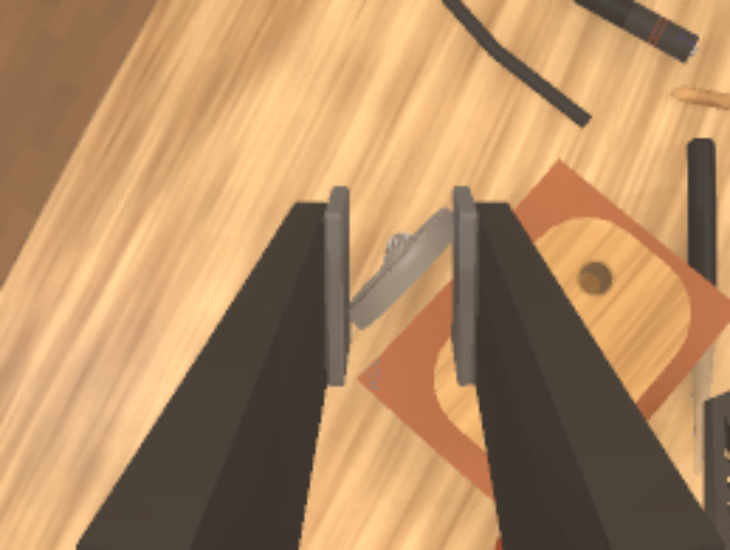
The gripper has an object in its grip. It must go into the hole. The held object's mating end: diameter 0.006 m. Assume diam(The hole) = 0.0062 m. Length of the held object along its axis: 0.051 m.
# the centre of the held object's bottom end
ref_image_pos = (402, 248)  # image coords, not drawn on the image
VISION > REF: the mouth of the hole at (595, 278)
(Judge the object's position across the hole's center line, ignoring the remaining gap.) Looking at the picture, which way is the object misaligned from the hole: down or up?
Up
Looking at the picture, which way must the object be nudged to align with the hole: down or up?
Down
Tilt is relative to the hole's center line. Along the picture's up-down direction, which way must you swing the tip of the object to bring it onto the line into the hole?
Downward
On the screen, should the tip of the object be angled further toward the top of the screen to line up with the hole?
No
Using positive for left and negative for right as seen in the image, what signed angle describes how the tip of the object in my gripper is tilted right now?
6°
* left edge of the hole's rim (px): (579, 279)
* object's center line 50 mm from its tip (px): (402, 274)
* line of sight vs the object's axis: 4°
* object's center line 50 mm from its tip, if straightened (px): (362, 205)
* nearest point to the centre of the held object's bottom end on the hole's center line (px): (598, 276)
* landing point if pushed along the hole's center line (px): (404, 250)
